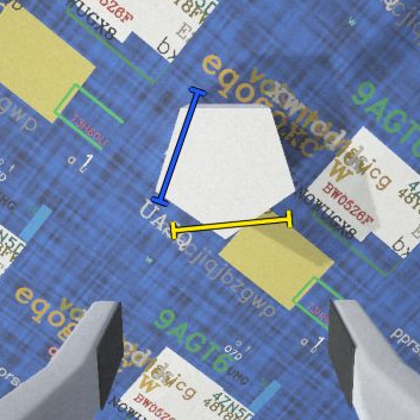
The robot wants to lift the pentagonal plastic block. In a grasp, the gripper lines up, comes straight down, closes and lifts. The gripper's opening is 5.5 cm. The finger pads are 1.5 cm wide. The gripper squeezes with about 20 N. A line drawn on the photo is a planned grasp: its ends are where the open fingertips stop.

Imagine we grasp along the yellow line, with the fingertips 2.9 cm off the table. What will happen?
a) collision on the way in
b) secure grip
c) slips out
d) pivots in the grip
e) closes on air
c
